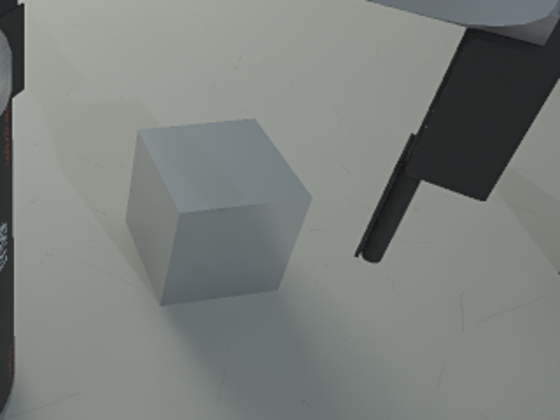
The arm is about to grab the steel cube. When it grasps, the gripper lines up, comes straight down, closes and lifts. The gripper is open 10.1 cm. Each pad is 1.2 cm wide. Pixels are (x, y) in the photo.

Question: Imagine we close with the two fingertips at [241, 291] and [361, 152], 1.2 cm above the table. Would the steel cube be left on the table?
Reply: Yes.
